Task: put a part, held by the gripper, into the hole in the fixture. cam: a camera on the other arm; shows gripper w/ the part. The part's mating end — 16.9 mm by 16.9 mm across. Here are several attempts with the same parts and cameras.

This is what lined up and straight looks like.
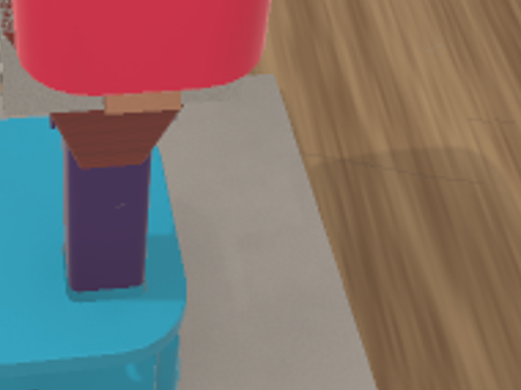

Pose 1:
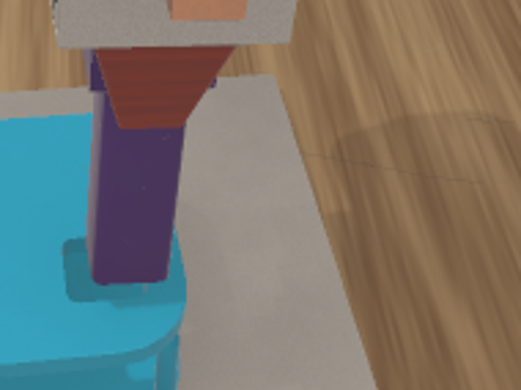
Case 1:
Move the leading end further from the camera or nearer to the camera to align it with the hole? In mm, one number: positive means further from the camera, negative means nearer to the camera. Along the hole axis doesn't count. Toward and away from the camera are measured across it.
2.0
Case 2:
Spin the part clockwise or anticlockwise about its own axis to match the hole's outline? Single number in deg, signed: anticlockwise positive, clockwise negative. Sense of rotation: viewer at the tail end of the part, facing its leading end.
0
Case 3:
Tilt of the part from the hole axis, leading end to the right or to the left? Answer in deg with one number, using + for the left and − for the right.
2

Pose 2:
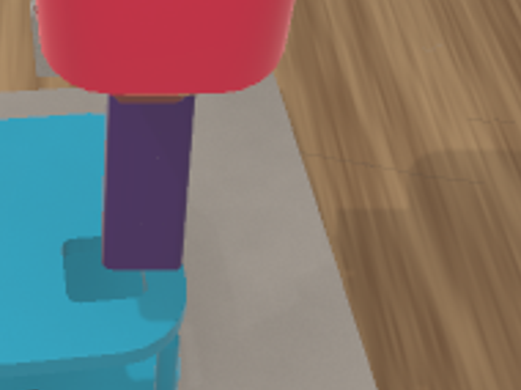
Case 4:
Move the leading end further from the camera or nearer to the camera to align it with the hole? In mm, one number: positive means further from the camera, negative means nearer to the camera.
5.7
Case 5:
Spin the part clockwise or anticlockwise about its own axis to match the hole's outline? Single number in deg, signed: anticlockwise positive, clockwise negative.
6
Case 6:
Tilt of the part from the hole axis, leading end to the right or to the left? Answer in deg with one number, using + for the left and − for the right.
1

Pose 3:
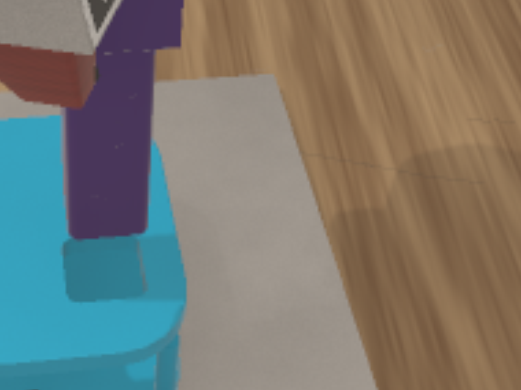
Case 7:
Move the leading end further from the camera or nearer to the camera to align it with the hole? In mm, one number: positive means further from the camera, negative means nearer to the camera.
0.0
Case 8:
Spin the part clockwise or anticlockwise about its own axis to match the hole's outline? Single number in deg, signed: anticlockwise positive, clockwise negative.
0
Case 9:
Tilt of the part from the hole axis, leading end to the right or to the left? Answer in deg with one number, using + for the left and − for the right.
0

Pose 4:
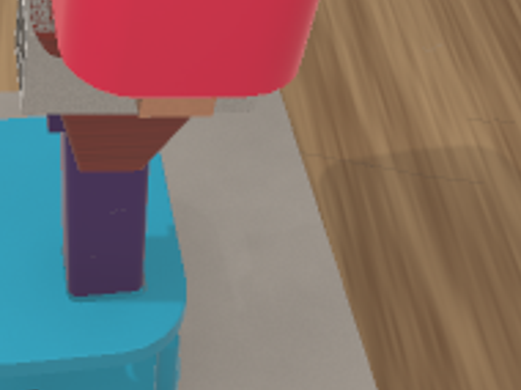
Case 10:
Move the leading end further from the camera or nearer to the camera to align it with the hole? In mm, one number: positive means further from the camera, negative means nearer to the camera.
0.5
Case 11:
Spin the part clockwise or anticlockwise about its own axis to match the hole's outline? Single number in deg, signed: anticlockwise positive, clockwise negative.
0
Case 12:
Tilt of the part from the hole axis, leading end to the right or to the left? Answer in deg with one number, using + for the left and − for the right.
0

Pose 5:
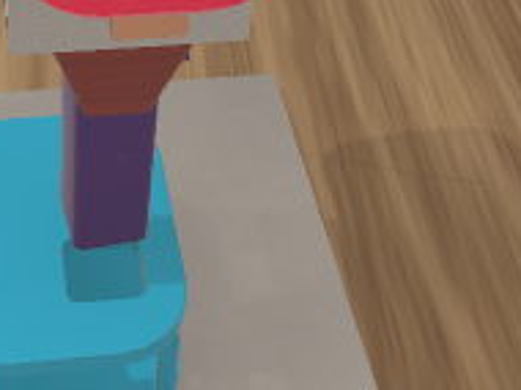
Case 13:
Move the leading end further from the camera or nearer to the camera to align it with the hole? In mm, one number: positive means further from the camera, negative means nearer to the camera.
-4.9
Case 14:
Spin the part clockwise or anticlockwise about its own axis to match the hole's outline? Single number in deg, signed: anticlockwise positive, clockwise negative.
-7
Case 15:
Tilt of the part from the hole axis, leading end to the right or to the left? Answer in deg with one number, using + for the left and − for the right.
1

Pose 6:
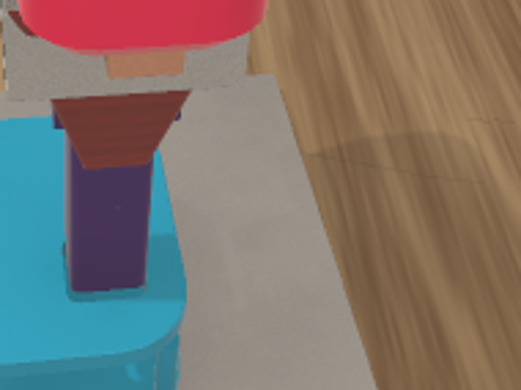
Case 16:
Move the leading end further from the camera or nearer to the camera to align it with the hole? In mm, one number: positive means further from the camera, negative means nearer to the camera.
0.0
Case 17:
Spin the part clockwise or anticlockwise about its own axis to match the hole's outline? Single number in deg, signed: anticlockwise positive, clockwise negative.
0
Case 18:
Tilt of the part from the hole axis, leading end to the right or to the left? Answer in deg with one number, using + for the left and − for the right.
0

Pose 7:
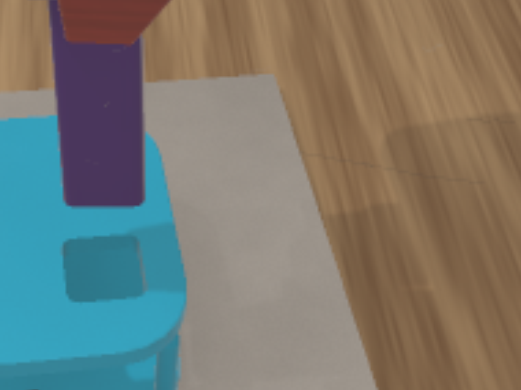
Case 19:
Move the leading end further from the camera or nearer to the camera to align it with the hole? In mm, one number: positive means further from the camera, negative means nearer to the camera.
-1.7
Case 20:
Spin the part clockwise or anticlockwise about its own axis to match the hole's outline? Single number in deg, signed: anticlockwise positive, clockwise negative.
8
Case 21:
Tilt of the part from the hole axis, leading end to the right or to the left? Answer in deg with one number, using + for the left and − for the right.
-3
